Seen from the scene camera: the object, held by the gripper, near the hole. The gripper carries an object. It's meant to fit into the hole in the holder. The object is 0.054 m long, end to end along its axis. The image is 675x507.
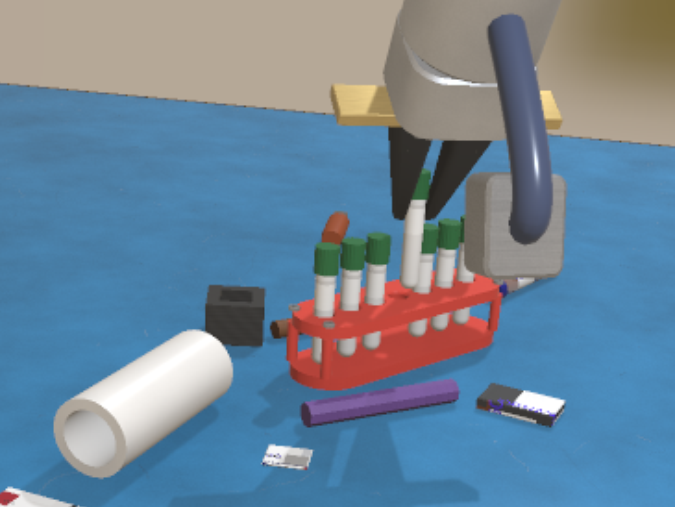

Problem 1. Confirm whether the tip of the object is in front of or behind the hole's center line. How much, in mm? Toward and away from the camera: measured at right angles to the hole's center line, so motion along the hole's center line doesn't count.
Hard to tell from this view: somewhere between 7.0 mm in front and 4.0 mm behind. A closer look or another angle would help.
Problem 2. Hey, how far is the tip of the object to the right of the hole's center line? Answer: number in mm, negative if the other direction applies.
4.5
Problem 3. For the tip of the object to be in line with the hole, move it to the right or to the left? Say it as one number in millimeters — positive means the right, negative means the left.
-4.5
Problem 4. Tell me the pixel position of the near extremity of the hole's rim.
(397, 298)
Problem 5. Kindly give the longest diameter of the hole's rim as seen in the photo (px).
20
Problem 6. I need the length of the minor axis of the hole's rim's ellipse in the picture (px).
7
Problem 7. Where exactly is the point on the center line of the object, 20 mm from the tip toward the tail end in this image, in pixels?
(412, 246)
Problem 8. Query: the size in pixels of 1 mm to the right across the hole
2.2
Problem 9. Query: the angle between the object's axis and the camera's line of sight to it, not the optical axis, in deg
72
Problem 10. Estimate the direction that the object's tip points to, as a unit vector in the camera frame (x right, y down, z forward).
[-0.08, 0.90, 0.43]
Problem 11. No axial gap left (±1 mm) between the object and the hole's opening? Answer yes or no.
no
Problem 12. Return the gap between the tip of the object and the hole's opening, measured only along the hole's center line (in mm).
4.5
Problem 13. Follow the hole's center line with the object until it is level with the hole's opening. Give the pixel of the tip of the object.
(407, 297)
